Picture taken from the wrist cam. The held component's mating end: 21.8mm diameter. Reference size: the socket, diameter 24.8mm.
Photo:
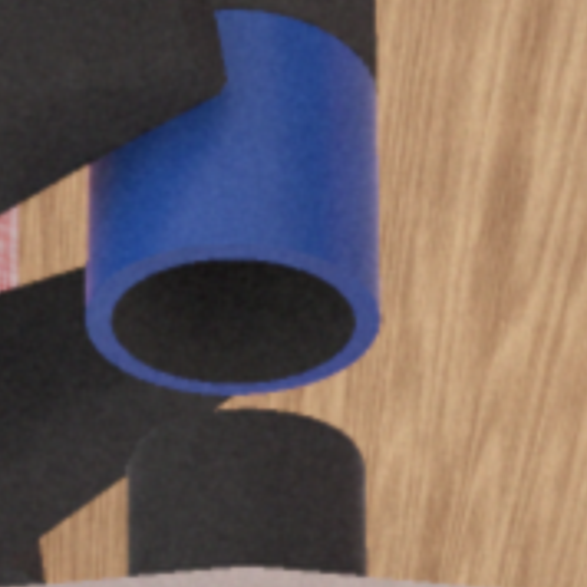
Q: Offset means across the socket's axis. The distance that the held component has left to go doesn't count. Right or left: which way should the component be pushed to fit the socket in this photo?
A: It should be pushed to the left.

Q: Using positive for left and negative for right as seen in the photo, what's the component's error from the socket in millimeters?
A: -1.3 mm

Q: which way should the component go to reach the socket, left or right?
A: left

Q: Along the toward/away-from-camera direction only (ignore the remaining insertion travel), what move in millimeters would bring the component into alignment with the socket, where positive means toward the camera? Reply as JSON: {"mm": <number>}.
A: {"mm": -13.7}
